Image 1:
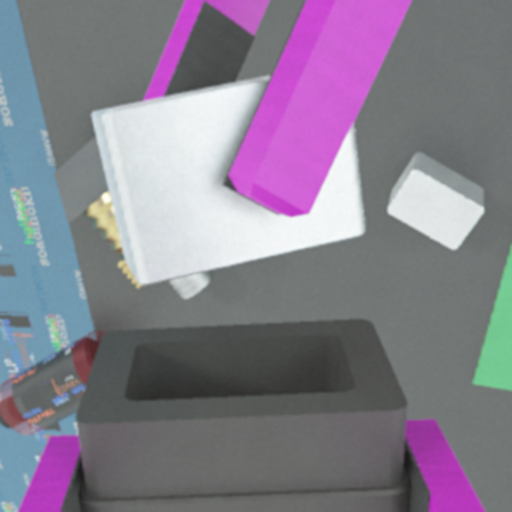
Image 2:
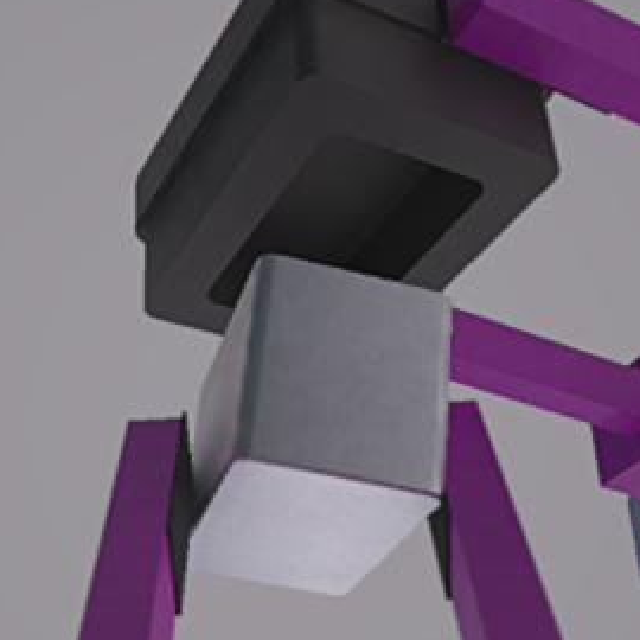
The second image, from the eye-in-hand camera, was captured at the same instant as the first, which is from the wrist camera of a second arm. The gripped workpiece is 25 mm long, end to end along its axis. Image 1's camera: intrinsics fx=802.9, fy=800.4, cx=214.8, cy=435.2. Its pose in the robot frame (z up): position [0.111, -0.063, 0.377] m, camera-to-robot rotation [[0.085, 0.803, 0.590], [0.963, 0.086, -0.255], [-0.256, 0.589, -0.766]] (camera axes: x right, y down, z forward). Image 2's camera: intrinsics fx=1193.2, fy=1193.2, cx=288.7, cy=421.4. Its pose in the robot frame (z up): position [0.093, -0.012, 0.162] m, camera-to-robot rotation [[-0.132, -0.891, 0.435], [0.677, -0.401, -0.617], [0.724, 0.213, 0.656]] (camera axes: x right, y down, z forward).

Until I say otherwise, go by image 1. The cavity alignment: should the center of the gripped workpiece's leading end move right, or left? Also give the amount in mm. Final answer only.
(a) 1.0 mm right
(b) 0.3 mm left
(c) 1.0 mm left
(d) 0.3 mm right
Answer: c
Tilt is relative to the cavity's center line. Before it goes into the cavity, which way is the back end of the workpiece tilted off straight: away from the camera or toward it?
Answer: The back end is tilted 5° away from the camera.
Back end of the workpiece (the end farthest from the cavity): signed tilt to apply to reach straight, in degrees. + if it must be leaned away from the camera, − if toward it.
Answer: -5°
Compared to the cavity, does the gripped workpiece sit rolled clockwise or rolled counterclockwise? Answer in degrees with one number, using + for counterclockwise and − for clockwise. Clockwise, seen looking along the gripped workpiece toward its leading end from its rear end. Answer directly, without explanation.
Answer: 13
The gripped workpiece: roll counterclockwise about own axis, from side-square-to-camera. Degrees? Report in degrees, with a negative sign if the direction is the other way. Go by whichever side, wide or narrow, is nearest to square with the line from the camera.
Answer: 12
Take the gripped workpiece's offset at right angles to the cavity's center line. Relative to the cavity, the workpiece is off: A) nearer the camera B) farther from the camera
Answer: B
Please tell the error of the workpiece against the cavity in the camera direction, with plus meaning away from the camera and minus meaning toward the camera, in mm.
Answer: +5.2 mm
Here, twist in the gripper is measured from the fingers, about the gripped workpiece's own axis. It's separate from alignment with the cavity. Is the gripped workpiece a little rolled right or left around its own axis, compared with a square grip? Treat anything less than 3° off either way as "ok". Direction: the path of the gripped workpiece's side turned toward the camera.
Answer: left
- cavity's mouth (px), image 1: (238, 365)
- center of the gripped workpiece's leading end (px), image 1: (239, 248)
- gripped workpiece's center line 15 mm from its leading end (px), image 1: (223, 153)
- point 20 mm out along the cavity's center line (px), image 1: (233, 249)
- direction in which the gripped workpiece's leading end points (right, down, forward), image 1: [0.18, 0.90, 0.40]
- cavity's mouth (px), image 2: (338, 245)
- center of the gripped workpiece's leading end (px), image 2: (315, 348)
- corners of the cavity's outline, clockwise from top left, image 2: (330, 128), (491, 185), (344, 338), (201, 300)
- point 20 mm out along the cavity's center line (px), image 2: (348, 372)
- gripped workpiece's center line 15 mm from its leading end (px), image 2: (304, 459)
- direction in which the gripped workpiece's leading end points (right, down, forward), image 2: [0.10, -0.89, 0.44]
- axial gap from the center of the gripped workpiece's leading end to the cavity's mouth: 18.5 mm
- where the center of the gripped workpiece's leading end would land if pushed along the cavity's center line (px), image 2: (307, 230)
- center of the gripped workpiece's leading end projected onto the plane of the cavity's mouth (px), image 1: (243, 352)
